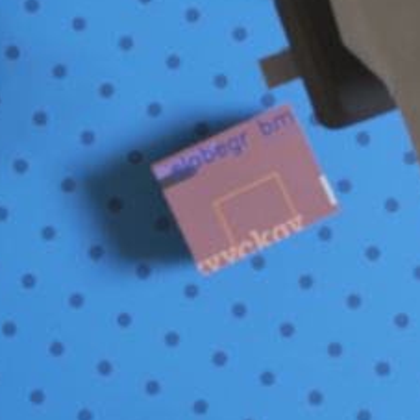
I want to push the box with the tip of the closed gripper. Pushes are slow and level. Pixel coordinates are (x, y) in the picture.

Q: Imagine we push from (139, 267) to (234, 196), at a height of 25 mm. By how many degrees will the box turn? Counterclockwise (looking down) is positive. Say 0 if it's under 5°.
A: 0
